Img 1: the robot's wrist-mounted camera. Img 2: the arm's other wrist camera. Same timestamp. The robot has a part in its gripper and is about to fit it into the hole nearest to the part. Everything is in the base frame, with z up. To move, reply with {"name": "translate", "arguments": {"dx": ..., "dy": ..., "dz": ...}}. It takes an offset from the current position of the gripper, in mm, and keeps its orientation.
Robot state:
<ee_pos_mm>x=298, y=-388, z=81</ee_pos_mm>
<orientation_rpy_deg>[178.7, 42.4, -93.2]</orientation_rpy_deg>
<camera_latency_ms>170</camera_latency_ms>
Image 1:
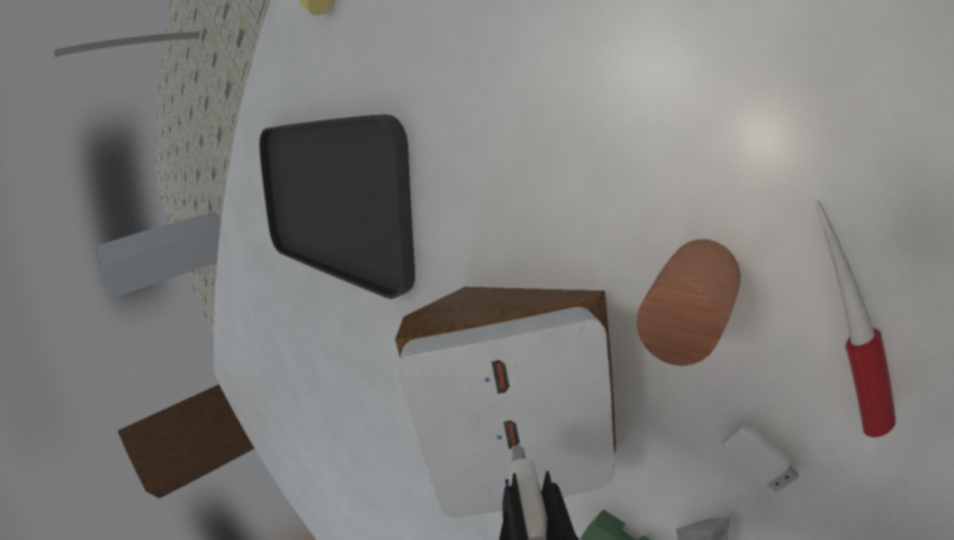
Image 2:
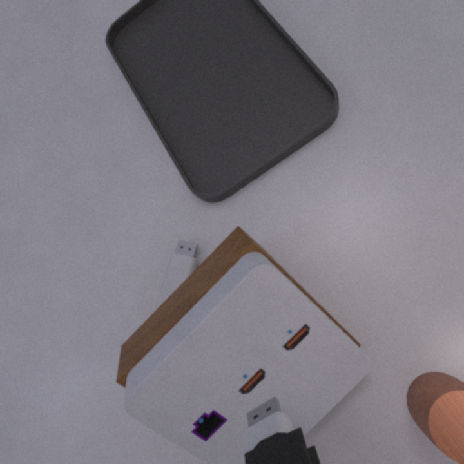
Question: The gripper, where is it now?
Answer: x=298, y=-388, z=81
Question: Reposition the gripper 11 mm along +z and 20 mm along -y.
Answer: {"name": "translate", "arguments": {"dx": 0, "dy": -20, "dz": 11}}
